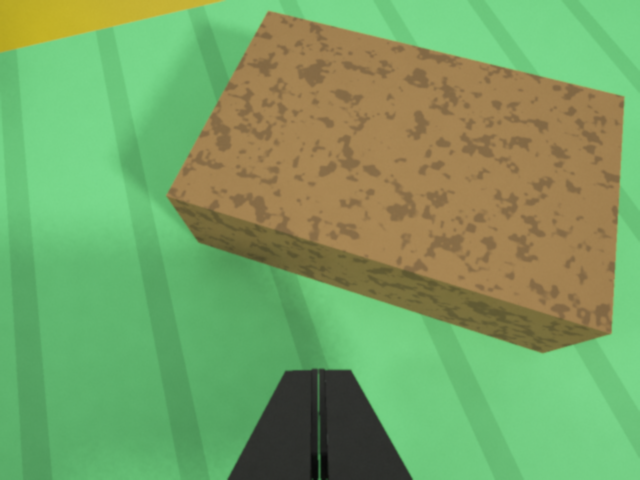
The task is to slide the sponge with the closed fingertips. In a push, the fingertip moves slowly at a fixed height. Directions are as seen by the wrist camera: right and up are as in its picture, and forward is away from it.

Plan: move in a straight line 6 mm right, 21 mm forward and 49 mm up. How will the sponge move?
It slides, and turns clockwise by about 15° (seen from above).

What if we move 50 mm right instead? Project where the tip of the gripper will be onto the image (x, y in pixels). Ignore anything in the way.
[547, 380]

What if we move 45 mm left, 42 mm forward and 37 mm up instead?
[180, 219]

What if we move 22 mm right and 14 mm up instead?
[420, 316]

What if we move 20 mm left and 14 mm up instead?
[229, 315]

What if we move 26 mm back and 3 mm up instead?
[317, 415]
